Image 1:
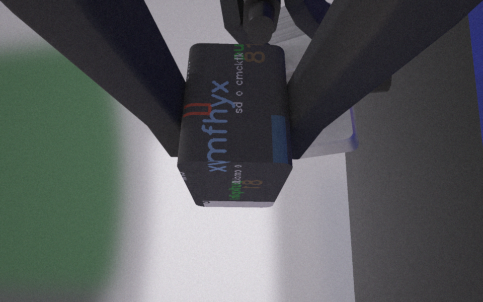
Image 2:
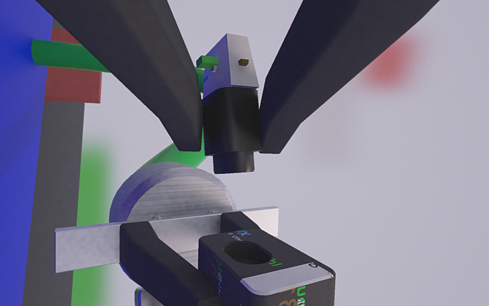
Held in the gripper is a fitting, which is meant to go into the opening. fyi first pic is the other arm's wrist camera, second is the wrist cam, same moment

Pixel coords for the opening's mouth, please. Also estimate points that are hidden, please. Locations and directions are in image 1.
(246, 86)
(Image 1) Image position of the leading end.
(260, 31)
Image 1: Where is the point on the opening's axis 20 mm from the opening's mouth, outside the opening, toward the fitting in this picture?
(246, 44)
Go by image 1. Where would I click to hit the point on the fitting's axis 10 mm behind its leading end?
(261, 10)
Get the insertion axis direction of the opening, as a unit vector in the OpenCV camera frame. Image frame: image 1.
[-0.01, 0.91, -0.41]
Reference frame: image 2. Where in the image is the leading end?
(233, 172)
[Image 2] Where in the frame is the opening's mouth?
(246, 251)
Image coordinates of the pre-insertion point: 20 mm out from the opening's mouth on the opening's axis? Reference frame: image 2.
(248, 193)
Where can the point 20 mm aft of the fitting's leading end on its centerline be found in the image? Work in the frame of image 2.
(229, 113)
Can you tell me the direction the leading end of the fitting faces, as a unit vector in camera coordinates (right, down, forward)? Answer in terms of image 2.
[0.07, 1.00, -0.05]
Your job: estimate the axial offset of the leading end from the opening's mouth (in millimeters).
27.3
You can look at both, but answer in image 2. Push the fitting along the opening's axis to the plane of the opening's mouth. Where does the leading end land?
(231, 253)
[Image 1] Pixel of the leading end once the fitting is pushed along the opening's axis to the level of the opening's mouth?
(261, 86)
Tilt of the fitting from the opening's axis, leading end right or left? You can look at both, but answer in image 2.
Right
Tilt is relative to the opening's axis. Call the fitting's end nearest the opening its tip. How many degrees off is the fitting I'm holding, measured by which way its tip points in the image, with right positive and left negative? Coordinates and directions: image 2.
6°
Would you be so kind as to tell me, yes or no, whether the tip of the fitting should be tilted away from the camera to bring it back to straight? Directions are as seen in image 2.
Yes
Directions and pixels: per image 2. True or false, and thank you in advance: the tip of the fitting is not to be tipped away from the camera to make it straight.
False
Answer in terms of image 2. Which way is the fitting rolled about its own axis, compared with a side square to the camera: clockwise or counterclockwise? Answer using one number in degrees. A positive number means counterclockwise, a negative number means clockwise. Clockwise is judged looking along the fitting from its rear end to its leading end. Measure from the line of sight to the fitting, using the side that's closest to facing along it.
26
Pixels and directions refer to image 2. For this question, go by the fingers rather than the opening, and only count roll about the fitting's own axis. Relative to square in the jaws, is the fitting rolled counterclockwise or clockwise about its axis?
Counterclockwise
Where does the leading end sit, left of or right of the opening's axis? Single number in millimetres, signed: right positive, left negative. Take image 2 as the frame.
-5.1
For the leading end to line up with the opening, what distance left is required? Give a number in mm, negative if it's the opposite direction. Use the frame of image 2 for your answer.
-5.1
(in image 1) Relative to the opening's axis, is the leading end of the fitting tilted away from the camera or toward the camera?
Away
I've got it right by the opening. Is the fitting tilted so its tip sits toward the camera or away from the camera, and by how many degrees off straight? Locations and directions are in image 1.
Tip away from the camera, 8°
